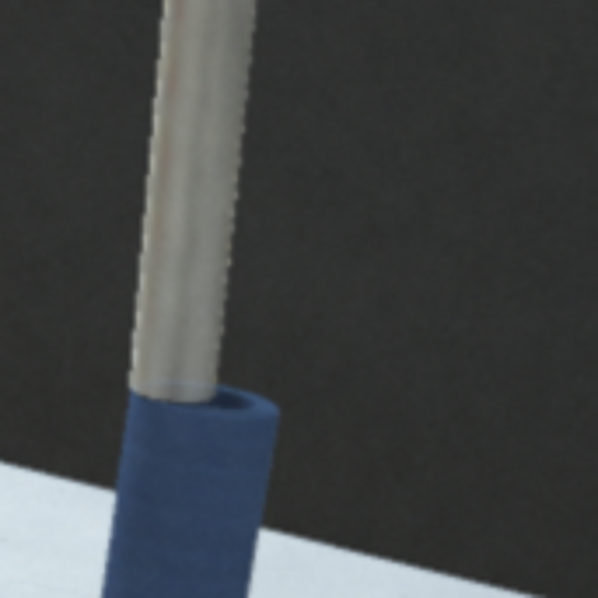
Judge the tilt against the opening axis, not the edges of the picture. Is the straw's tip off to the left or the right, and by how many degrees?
The right, 3°

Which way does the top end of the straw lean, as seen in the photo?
Left

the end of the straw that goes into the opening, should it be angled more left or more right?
left

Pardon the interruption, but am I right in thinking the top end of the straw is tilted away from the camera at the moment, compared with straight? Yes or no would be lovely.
No

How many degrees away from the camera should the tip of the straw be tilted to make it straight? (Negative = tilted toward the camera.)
-4°

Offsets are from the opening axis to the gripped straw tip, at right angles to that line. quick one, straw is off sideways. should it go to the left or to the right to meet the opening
to the right

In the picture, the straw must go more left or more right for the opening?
More right
